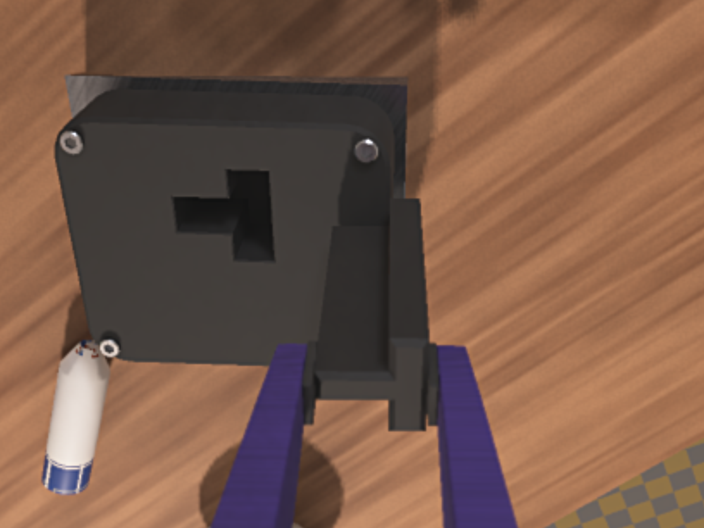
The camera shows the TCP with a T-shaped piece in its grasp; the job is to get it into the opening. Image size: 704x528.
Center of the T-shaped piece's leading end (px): (376, 236)
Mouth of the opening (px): (223, 216)
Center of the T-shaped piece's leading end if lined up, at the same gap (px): (221, 219)
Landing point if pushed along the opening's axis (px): (376, 233)
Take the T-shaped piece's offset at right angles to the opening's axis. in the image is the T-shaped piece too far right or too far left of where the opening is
too far right
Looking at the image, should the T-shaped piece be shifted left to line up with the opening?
Yes
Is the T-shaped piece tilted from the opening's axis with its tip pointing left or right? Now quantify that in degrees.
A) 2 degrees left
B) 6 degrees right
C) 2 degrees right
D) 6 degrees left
A
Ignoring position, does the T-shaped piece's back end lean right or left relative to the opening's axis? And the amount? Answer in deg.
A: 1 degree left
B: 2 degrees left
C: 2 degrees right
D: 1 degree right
C
